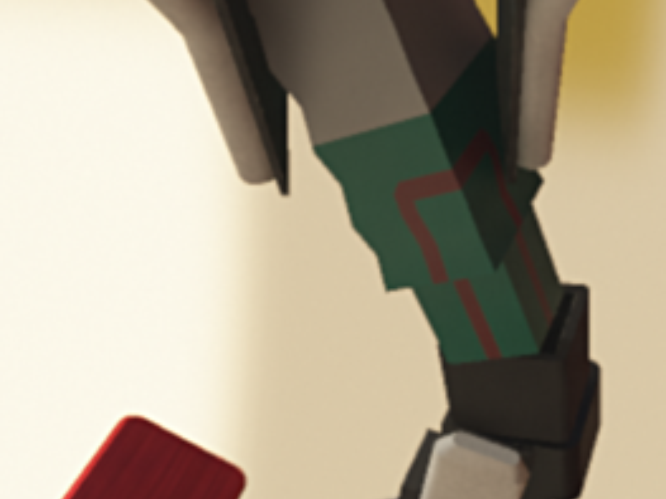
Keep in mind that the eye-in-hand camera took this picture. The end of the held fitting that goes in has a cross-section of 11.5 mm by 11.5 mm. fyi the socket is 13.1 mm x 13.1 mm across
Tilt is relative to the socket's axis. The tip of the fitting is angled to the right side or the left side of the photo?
It is angled to the right side.
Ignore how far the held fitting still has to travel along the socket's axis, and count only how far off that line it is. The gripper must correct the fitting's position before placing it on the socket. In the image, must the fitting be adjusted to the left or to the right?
To the right
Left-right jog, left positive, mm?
-1.0 mm
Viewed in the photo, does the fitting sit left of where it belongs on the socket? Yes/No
Yes
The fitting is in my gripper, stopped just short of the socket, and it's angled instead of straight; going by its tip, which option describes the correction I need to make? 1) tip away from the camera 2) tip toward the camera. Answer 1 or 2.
1
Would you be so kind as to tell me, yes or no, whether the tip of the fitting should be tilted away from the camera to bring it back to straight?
Yes
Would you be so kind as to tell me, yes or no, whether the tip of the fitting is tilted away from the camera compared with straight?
No
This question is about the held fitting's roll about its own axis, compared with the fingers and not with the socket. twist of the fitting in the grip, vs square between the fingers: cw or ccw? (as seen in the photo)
cw
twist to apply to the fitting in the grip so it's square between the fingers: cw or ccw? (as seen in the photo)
ccw
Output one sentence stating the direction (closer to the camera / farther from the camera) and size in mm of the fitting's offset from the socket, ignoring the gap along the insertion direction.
The fitting is 9.0 mm closer to the camera.
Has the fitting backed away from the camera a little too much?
No
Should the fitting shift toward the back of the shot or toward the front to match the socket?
Toward the back
